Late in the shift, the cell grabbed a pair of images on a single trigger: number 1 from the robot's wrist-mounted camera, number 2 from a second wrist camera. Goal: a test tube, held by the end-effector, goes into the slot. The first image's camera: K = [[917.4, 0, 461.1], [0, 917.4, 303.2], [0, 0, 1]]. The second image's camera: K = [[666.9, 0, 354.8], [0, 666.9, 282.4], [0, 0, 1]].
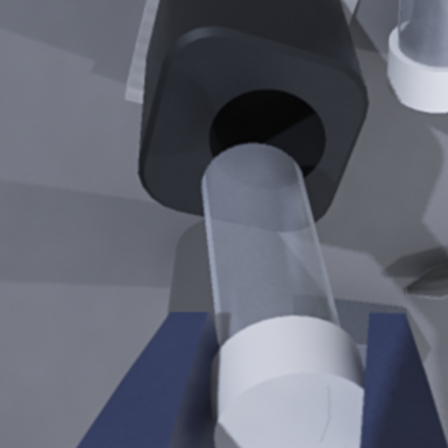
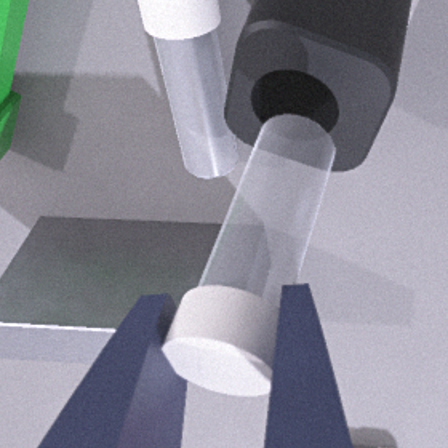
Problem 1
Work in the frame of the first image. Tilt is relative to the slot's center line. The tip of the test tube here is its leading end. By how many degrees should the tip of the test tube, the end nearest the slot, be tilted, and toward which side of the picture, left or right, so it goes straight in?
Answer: 3° to the right
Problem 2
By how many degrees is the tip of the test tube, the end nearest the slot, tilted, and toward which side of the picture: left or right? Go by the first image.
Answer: 3° to the left
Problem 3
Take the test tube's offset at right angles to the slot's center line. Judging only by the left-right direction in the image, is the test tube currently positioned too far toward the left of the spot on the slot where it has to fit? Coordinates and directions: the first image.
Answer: Yes
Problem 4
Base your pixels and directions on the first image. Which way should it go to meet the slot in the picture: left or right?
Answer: Right
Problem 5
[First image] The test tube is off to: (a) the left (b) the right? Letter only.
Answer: a
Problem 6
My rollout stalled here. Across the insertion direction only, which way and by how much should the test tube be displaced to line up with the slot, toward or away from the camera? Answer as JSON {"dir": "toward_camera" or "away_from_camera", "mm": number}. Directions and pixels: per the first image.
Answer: {"dir": "toward_camera", "mm": 0.7}
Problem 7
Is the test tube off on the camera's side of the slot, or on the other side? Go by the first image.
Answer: the other side
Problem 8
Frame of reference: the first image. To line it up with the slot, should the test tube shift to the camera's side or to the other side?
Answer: the camera's side
